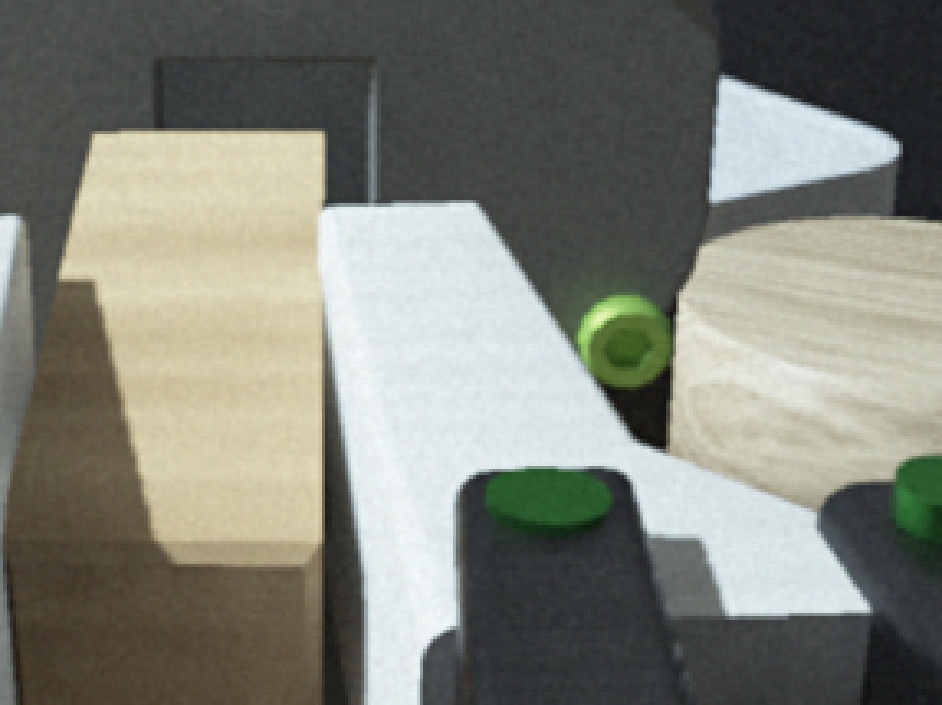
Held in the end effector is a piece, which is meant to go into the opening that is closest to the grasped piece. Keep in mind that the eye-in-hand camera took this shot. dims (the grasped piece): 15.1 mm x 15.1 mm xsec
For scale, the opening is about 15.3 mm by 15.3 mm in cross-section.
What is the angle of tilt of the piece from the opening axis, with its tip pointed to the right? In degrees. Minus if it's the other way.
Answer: -3.8
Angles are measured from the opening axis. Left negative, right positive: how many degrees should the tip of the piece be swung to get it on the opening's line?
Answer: 3.8°
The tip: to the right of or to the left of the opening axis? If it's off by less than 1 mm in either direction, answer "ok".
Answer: left
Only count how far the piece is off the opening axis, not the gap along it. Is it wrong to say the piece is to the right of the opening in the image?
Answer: Yes
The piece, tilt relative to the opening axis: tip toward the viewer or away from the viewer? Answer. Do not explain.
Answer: toward
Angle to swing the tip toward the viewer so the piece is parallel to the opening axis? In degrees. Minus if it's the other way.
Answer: -6.8
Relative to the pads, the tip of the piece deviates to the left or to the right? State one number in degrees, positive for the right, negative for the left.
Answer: 4.7
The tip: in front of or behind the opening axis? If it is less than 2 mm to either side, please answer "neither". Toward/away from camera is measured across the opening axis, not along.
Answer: neither
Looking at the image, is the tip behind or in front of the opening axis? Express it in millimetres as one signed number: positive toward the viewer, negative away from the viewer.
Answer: -1
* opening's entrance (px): (264, 163)
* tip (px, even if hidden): (212, 228)
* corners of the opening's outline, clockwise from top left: (158, 62), (369, 63), (367, 261), (164, 258)
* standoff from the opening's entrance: 12 mm
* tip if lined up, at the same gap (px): (252, 219)
